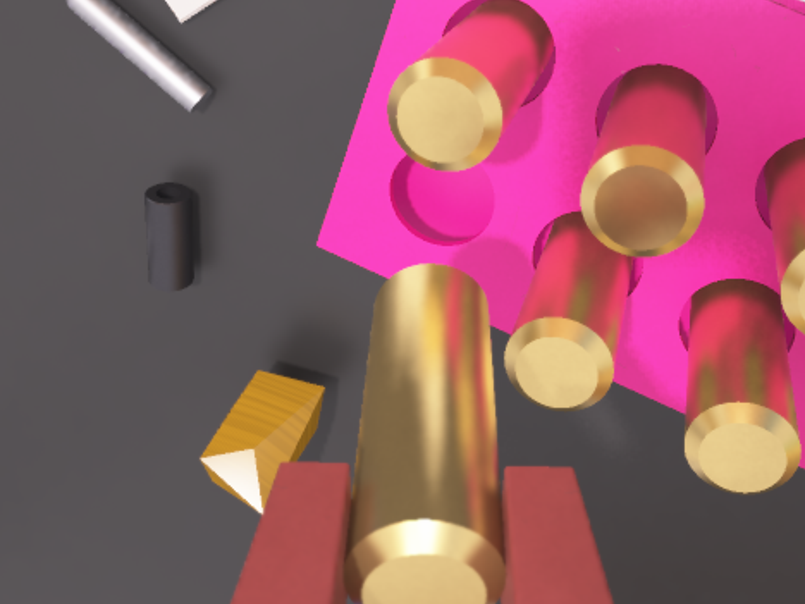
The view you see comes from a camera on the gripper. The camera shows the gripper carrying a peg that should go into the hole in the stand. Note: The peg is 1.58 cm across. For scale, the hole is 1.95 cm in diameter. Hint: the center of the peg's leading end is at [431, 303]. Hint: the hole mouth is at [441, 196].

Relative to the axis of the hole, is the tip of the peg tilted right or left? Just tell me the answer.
left

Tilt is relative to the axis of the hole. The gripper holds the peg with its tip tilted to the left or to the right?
The tip is tilted to the left.

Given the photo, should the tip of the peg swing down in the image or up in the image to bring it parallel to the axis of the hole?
down

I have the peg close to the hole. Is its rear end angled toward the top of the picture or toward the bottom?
Bottom

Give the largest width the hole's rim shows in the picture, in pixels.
109 px

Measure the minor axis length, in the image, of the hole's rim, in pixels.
96 px

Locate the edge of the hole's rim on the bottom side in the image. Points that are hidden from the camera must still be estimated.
[441, 245]

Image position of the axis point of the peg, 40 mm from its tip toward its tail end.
[425, 532]

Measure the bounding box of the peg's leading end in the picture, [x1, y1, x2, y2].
[389, 267, 473, 336]

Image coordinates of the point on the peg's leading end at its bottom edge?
[432, 337]

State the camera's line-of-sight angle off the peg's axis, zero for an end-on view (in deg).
35 degrees

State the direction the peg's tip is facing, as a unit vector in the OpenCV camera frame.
[-0.01, -0.49, 0.87]

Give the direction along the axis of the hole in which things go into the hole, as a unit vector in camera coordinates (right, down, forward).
[0.25, -0.38, 0.89]

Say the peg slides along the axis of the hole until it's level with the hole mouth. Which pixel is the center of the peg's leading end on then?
[490, 199]
